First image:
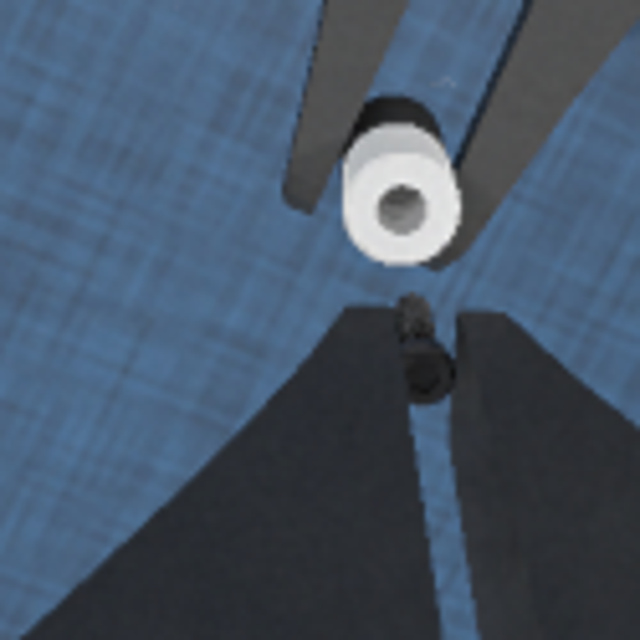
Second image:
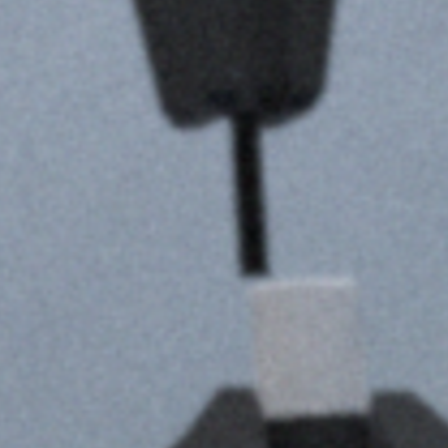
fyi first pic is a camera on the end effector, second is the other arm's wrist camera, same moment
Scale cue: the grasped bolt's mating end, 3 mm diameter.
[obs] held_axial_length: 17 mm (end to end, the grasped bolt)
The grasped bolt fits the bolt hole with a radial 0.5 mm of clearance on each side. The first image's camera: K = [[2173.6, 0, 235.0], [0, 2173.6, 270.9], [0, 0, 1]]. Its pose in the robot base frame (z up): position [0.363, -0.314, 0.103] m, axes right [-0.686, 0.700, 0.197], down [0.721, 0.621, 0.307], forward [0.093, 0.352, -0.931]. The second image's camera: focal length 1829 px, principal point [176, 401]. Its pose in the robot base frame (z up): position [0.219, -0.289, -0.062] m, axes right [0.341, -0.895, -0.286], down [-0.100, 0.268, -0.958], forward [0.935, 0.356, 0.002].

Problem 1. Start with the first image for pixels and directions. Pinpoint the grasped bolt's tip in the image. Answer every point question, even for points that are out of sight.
[412, 310]
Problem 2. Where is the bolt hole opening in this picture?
[401, 210]
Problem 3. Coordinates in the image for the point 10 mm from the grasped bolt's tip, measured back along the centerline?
[418, 348]
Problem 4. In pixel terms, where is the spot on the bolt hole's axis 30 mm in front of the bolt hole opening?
[420, 322]
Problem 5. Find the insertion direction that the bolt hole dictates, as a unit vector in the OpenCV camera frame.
[0.03, -0.27, 0.96]
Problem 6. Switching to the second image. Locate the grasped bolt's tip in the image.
[254, 276]
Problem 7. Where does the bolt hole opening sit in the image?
[304, 285]
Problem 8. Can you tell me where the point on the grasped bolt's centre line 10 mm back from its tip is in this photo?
[247, 164]
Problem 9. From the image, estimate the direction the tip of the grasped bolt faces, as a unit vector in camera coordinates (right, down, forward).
[0.06, 1.00, -0.05]
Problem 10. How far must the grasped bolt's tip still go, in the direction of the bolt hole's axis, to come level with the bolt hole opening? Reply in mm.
1.8 mm
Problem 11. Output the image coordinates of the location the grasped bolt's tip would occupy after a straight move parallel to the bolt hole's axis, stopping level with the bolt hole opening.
[255, 296]
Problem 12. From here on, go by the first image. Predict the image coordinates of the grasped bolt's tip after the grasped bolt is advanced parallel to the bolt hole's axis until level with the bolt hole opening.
[411, 303]
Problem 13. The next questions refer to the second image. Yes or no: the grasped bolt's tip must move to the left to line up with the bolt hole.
No
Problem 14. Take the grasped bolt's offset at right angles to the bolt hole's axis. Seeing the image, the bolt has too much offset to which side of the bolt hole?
The left
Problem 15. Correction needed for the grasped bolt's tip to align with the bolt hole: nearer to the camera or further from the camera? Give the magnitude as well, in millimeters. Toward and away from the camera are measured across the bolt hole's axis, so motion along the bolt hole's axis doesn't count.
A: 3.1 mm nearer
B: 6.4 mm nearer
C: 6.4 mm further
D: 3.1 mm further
B
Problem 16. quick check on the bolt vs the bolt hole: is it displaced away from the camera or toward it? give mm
away from the camera, 6.4 mm
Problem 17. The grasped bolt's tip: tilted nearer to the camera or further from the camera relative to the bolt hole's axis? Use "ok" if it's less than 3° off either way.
ok
